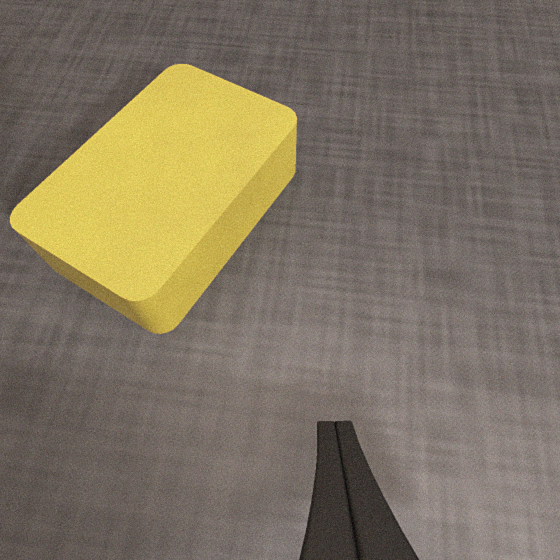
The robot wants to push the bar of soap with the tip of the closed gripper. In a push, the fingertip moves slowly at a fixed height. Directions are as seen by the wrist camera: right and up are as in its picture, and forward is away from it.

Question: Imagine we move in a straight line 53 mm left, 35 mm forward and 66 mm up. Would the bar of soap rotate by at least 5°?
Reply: Yes.

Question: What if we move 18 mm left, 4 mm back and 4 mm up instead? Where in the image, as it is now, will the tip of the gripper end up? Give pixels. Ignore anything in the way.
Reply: (262, 418)

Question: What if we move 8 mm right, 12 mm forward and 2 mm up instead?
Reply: (357, 408)
